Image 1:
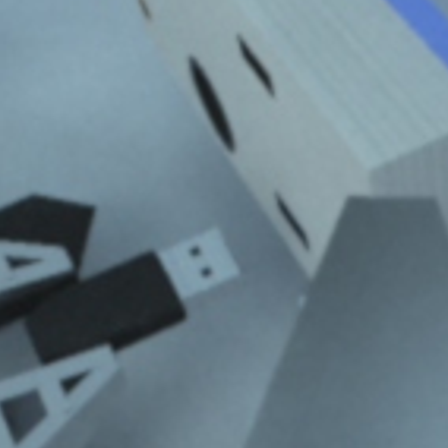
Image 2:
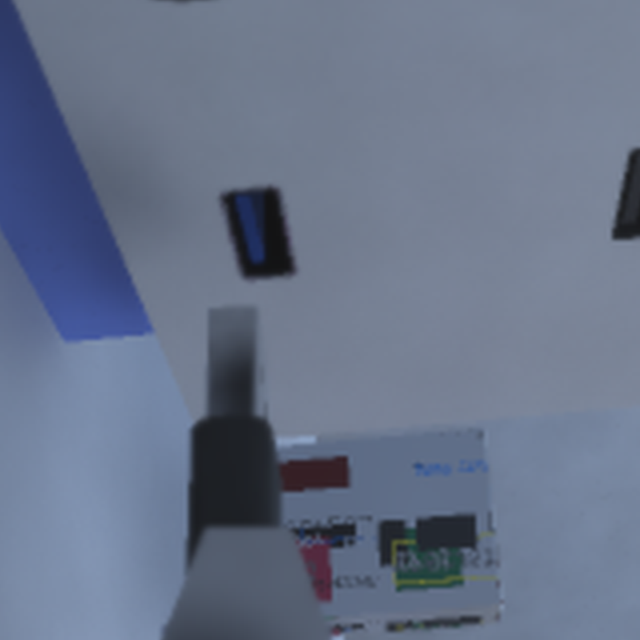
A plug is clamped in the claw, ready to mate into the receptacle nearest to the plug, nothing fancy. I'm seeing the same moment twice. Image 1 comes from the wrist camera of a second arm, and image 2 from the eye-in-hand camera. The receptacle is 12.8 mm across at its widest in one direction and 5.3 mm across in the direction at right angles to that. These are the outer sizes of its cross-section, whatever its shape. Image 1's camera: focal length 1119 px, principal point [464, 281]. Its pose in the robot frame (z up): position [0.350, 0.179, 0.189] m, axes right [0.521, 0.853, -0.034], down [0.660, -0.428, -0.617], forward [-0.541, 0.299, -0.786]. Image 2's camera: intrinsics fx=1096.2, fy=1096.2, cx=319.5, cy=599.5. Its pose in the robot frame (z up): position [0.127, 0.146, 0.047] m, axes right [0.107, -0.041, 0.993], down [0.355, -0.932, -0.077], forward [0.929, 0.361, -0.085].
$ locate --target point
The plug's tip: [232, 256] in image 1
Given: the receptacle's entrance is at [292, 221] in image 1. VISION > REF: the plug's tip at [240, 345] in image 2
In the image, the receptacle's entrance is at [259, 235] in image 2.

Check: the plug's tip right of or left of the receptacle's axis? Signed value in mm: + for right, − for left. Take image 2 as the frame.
-2
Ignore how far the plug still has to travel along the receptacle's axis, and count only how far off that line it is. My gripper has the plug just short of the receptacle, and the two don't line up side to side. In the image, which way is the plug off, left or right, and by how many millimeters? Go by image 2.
Left, 2 mm
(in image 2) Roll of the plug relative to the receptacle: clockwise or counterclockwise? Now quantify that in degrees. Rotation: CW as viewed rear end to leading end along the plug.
4 deg clockwise
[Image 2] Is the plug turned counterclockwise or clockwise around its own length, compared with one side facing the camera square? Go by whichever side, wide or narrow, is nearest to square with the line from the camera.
Counterclockwise
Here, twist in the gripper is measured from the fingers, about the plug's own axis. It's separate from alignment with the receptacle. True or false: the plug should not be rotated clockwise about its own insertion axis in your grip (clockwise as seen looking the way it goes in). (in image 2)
False
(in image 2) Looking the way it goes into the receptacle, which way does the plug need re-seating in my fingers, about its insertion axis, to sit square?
Clockwise
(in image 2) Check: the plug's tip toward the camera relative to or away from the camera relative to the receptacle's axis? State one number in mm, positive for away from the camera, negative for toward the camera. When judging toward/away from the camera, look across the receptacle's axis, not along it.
0
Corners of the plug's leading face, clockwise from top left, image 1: [217, 226], [242, 272], [247, 286], [221, 240]
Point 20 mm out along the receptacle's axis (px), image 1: [192, 266]
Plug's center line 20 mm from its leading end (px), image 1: [129, 302]
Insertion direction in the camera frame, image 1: [0.85, -0.43, 0.30]
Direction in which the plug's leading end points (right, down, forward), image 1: [0.87, -0.42, 0.26]
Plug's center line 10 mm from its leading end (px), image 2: [239, 436]
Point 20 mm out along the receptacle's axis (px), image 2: [264, 412]
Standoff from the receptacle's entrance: 13 mm
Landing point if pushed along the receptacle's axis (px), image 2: [238, 236]
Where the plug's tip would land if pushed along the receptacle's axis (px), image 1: [293, 227]
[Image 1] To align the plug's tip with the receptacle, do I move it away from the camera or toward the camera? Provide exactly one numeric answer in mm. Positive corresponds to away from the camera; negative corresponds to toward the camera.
-2
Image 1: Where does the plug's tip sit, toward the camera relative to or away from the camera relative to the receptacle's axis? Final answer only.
Away
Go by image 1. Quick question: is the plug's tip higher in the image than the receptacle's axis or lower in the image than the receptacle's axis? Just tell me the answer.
Lower
